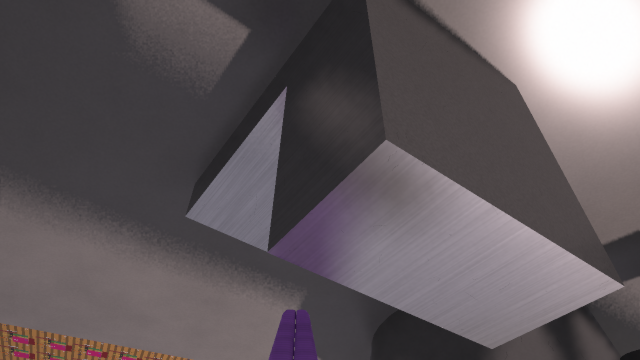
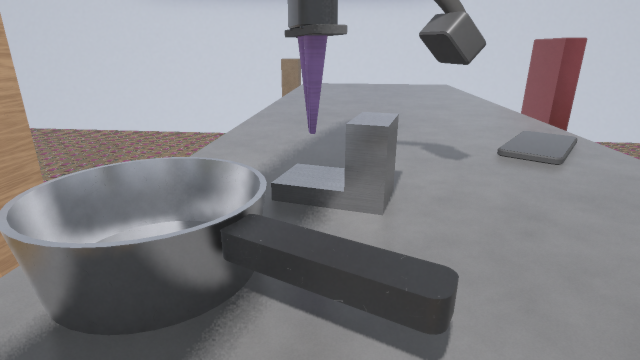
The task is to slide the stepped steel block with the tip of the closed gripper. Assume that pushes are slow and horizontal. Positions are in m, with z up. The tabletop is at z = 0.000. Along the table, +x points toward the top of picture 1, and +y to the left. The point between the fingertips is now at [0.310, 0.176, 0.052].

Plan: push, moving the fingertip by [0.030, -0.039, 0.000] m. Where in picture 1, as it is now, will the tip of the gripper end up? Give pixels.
[470, 242]

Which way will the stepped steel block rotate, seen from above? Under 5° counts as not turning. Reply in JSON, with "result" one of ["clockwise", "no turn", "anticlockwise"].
{"result": "anticlockwise"}

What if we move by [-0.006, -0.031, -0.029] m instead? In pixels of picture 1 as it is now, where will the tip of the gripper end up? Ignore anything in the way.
[397, 242]

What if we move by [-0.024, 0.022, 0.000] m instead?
[225, 354]

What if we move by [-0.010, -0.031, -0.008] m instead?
[406, 307]

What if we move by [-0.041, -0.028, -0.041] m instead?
[377, 274]
